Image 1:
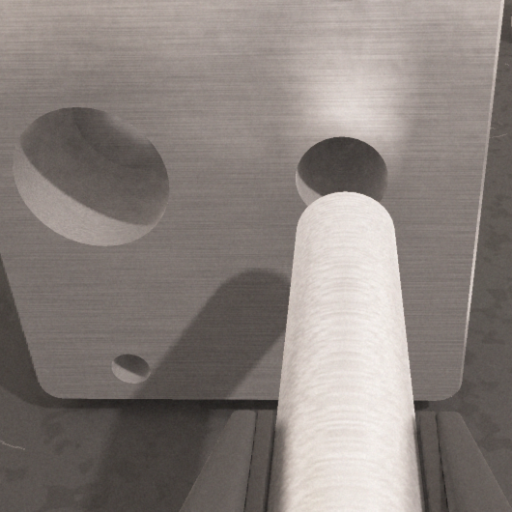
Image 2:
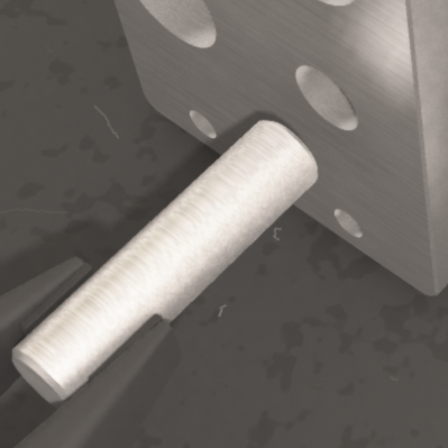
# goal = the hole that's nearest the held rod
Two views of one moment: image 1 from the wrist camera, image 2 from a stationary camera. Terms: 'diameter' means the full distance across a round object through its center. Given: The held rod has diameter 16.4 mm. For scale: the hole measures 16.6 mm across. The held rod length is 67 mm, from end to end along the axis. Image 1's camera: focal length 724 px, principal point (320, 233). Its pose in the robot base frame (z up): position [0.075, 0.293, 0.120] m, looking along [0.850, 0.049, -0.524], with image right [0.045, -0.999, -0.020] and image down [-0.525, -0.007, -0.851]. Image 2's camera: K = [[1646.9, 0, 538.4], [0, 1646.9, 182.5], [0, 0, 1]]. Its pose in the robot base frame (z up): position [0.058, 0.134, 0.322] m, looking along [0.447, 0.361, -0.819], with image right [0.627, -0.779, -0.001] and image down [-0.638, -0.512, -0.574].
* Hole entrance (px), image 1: (341, 179)
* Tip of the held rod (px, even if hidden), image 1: (345, 231)
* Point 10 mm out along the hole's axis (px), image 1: (341, 206)
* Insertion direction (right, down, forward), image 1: [0.03, -0.52, 0.85]
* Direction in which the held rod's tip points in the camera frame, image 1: [0.03, -0.53, 0.84]
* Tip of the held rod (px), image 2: (290, 148)
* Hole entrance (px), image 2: (326, 98)
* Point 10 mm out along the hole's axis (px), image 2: (292, 129)
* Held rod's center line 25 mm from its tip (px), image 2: (202, 231)
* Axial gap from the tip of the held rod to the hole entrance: 12.0 mm
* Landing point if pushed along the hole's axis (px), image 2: (330, 110)
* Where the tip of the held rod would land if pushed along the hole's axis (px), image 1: (345, 196)
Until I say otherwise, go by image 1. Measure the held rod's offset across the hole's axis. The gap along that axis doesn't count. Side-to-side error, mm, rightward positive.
0.6 mm
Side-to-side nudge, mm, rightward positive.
-0.6 mm
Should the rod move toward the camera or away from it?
toward
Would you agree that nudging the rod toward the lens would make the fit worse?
No
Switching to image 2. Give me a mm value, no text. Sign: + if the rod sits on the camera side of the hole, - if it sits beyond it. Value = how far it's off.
-2.7
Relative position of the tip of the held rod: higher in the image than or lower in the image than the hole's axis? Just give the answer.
Lower
